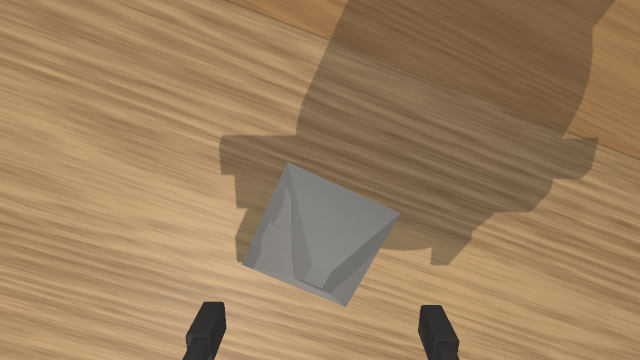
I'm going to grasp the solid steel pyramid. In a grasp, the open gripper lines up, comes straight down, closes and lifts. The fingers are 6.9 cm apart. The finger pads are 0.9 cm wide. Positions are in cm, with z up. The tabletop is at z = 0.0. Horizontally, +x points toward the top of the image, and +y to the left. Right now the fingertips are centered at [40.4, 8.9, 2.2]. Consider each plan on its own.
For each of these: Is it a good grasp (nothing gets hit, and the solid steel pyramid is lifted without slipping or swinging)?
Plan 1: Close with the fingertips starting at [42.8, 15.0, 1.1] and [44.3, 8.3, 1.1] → No
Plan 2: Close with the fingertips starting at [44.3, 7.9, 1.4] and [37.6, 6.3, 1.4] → No
